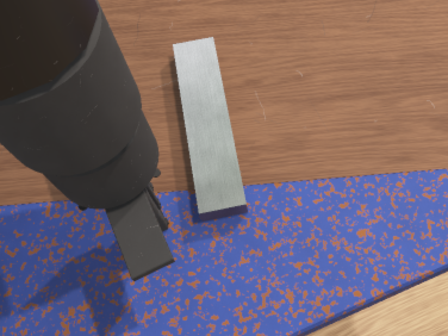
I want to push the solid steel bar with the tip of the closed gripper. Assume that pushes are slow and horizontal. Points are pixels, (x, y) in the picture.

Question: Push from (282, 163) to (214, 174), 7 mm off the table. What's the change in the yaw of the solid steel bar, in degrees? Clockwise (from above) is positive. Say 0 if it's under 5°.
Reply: 20
